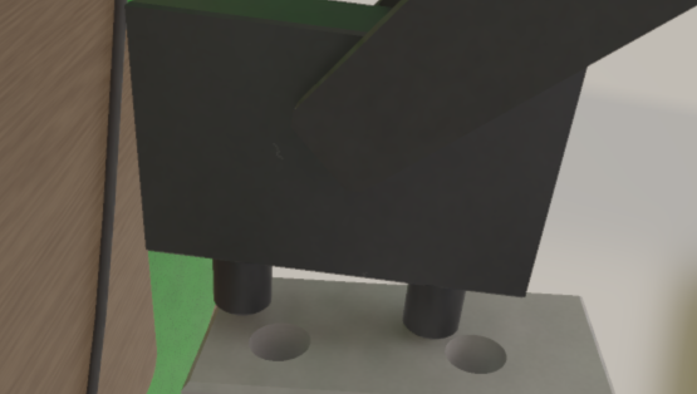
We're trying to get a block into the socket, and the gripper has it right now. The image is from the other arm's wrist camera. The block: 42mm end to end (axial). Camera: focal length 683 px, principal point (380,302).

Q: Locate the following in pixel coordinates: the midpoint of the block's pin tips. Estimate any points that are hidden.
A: (336,313)
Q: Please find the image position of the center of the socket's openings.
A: (377,347)
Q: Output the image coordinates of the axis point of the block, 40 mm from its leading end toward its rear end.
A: (362,34)
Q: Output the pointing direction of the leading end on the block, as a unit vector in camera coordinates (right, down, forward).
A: [-0.11, 0.83, 0.54]
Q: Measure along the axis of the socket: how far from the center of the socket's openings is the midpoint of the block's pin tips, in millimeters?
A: 1.4 mm
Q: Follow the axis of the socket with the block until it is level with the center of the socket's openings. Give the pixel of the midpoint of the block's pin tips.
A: (336,320)
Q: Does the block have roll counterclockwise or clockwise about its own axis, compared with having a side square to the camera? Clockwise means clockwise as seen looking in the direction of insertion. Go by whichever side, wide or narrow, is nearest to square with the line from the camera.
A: clockwise
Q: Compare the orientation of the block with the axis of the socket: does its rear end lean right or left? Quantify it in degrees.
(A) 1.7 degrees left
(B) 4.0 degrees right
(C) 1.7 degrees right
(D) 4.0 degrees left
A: B
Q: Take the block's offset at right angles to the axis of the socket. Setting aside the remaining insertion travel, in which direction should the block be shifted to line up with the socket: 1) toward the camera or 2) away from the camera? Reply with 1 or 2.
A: 1
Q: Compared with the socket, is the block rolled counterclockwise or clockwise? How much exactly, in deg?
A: clockwise, 0.8 degrees
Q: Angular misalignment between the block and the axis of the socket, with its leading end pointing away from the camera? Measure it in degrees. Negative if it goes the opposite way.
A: -2.0
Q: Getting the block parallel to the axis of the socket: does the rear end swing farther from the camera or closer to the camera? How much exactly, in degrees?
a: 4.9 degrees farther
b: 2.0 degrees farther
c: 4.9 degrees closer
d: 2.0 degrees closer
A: d
